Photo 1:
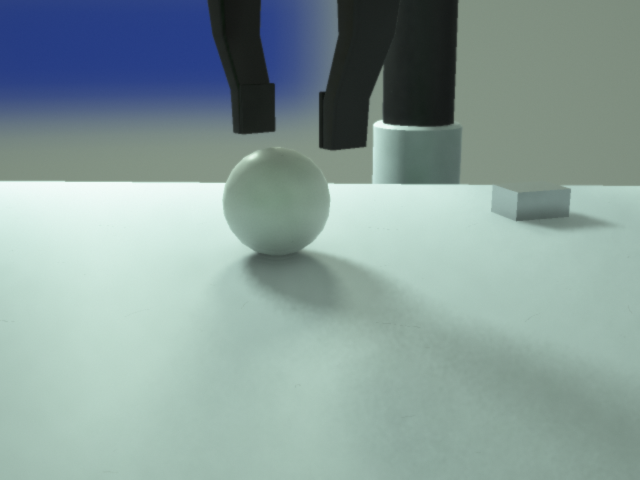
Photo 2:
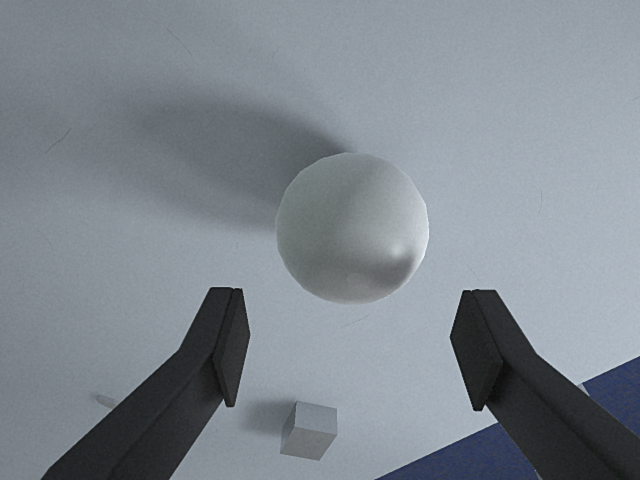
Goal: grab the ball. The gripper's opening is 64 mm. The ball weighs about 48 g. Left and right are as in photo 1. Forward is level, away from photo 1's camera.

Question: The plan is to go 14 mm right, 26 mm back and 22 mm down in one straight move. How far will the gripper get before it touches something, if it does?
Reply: About 18 mm
